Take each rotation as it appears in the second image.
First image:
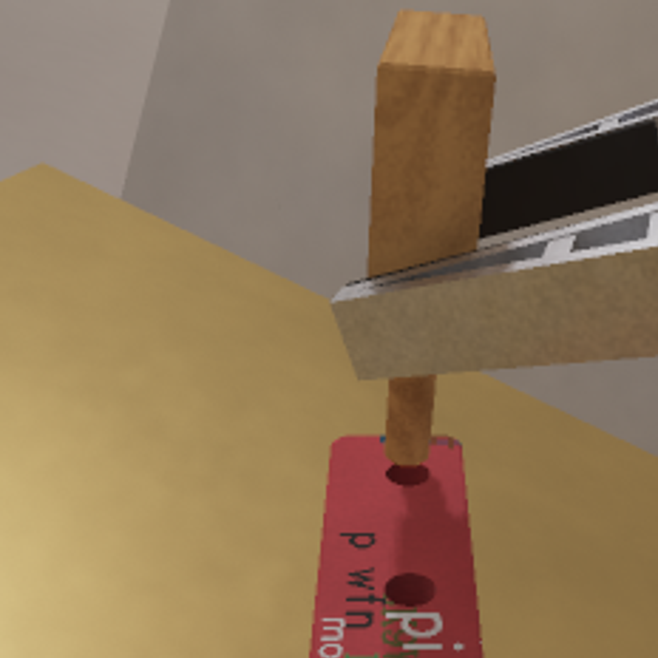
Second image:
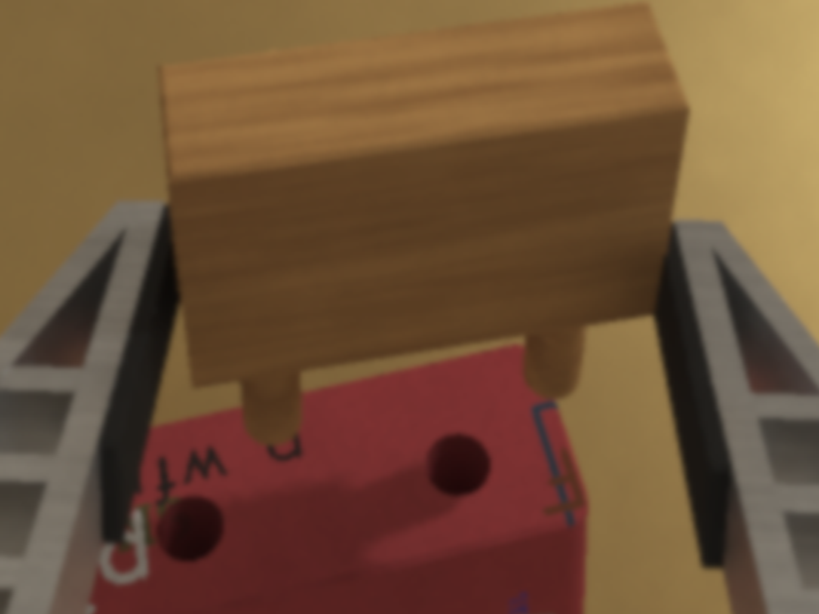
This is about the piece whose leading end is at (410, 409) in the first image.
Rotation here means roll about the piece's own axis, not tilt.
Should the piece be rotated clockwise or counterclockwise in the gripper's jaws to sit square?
clockwise
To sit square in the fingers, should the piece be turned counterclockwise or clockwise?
clockwise
